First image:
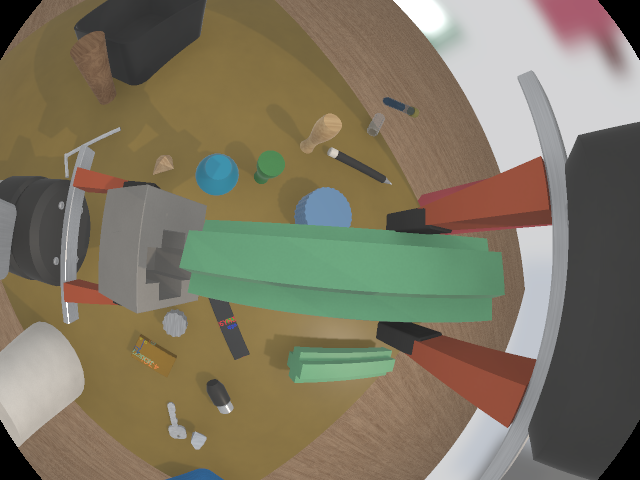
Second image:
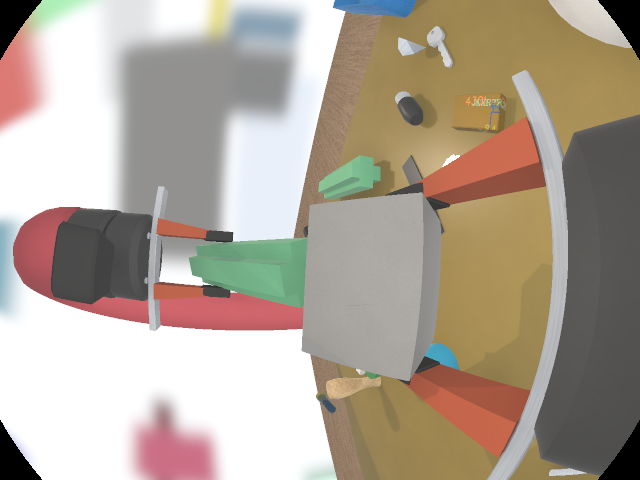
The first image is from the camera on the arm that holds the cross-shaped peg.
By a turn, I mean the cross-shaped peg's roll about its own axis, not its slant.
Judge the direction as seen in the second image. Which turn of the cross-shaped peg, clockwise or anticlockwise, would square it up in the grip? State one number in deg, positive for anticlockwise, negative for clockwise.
-16
